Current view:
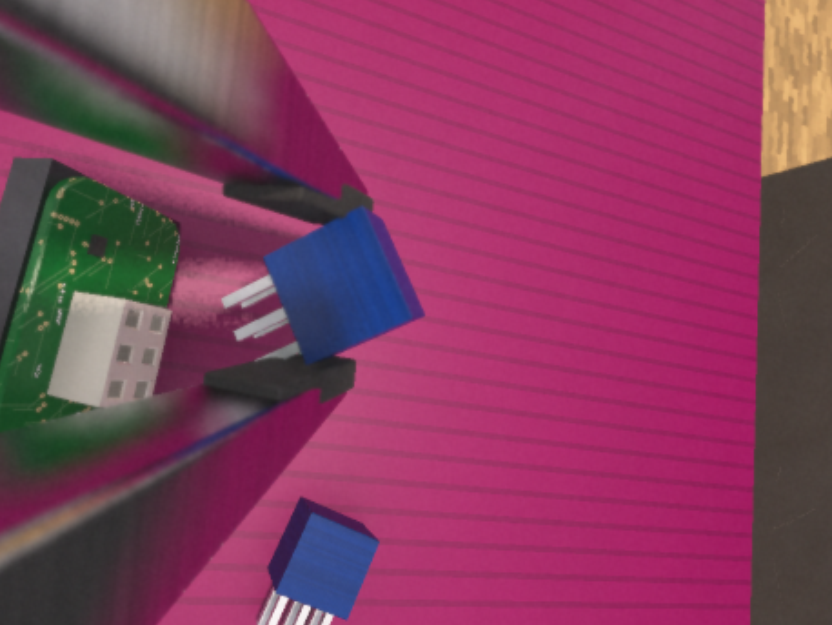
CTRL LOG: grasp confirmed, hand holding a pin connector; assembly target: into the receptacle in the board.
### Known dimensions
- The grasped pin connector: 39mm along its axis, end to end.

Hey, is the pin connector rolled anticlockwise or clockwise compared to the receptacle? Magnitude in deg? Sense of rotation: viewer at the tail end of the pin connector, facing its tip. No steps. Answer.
11.0° anticlockwise

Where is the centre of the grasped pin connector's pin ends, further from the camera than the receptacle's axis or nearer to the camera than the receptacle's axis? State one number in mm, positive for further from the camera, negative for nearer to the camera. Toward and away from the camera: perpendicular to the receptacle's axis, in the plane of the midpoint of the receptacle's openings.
+8

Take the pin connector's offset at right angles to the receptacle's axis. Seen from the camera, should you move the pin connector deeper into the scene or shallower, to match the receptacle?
Shallower

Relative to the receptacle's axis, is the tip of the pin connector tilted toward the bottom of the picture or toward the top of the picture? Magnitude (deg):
30.6° down

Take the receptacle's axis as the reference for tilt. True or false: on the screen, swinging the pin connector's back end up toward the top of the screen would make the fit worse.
True

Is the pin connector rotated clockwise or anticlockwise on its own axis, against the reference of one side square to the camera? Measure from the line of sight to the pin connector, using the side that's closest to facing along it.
clockwise

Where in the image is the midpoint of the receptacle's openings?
(138, 355)

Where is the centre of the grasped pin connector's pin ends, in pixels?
(246, 334)

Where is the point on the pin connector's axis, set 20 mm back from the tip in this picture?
(319, 299)

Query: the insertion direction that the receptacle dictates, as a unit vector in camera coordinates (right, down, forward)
[-0.93, -0.11, 0.35]

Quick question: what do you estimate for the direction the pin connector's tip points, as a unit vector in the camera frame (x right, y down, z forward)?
[-0.87, 0.41, 0.26]

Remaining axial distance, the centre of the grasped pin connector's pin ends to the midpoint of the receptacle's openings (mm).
22 mm

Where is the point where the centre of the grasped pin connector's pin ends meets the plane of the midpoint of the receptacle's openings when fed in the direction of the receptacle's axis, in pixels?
(170, 321)

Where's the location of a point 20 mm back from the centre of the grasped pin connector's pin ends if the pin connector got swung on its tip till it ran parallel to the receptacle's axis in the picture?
(324, 347)
